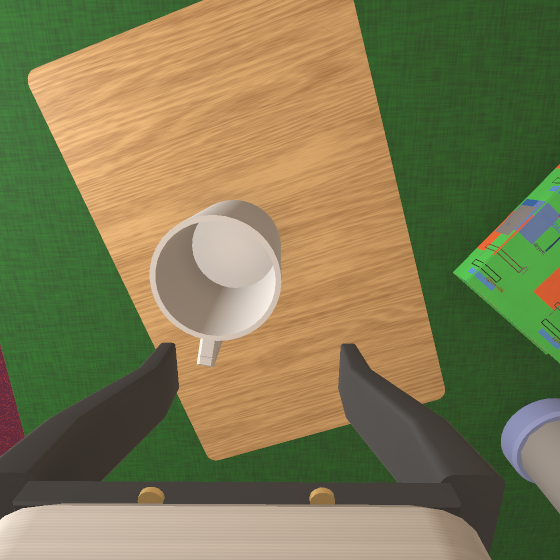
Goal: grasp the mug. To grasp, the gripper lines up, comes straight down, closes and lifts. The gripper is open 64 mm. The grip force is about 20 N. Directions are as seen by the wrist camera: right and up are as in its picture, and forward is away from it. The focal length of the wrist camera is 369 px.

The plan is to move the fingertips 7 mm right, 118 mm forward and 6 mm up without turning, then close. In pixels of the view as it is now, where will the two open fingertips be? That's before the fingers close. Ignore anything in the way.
[233, 320] and [322, 320]

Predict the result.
A finger hits the mug on the way in.

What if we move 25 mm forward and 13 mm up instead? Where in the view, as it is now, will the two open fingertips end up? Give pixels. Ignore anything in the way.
[192, 325] and [330, 326]

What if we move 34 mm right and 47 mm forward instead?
[268, 345] and [390, 346]
